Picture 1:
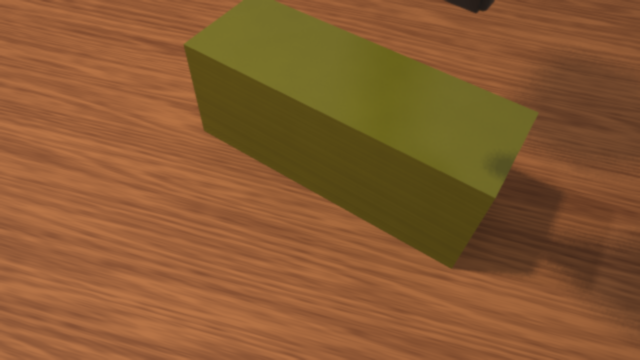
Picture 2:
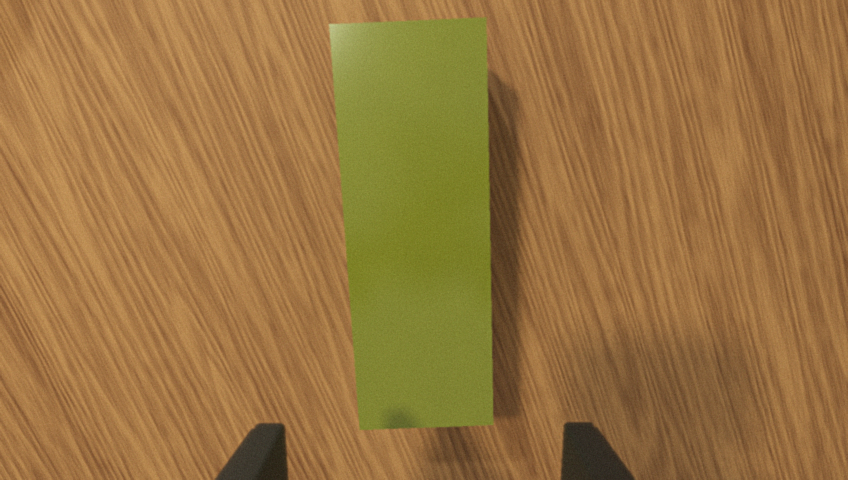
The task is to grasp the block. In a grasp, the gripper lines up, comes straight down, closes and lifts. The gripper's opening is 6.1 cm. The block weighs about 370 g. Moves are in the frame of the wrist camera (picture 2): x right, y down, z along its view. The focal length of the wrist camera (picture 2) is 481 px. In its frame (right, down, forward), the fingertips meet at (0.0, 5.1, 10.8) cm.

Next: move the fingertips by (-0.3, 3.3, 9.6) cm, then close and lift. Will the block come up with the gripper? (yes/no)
no

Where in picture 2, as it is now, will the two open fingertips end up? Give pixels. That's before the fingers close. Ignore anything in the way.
(344, 438) and (488, 437)

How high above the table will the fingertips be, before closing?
3.8 cm
